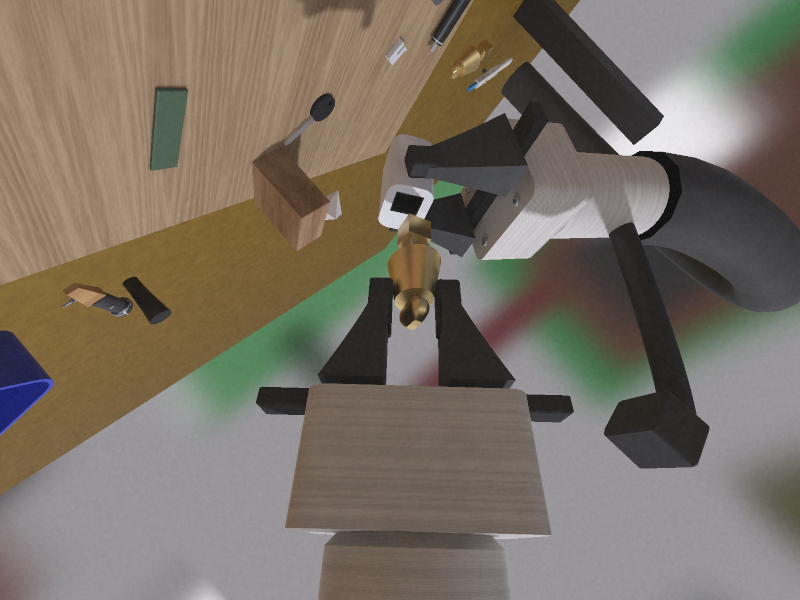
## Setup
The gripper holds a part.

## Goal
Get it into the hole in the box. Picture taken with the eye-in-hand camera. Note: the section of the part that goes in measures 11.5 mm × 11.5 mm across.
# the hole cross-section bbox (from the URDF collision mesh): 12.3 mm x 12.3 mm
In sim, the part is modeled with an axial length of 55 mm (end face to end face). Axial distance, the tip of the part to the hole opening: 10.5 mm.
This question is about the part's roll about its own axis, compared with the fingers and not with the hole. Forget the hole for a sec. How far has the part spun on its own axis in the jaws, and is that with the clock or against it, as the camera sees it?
26 degrees with the clock

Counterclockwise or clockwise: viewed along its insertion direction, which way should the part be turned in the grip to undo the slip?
It should be turned counterclockwise in the grip.

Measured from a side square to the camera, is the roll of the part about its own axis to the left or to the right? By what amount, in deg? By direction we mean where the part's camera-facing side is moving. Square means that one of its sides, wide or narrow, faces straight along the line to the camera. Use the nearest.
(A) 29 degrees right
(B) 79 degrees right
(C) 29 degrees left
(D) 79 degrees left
A

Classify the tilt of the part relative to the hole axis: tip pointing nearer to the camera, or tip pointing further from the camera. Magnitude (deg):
further, 7 degrees

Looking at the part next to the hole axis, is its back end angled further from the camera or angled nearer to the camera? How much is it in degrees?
nearer, 7 degrees

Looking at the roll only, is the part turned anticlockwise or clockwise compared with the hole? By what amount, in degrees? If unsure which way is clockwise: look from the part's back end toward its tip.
clockwise, 12 degrees

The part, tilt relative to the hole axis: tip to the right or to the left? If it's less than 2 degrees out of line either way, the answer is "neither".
neither

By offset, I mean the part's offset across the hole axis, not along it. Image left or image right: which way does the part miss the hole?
Image right

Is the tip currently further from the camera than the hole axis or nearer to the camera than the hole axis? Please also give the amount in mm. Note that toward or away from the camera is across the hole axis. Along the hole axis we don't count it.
further, 2.5 mm

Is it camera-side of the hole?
No.
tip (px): (414,225)
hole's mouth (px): (406,204)
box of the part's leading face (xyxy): [398, 213, 429, 236]
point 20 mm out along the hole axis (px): (404,237)
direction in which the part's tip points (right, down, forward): [0.02, -0.82, 0.57]
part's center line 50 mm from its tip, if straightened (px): (410,320)
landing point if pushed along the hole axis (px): (414,208)
